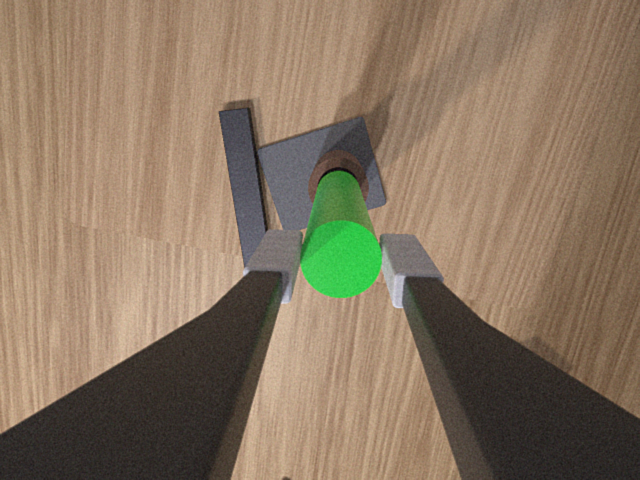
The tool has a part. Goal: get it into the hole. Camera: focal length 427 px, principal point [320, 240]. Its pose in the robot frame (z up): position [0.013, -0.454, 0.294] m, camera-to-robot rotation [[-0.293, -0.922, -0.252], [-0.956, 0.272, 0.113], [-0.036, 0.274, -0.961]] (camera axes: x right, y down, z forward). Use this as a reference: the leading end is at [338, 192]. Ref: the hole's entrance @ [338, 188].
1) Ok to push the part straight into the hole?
Yes. It's lined up and straight, so slide it straight in.
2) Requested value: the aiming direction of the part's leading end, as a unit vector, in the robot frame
[0.00, 0.00, -1.00]
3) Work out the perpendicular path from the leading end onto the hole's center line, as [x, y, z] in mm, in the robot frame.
[0.2, 0.0, 0.0]
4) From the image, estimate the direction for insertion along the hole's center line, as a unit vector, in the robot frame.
[0.00, 0.00, -1.00]
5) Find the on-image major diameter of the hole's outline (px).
42 px
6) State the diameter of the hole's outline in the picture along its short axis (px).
42 px
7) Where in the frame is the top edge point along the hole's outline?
[338, 167]
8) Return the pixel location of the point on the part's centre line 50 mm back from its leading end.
[339, 213]
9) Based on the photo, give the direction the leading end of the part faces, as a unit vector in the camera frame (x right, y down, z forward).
[0.04, -0.27, 0.96]
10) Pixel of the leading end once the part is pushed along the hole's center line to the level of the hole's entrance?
[338, 188]
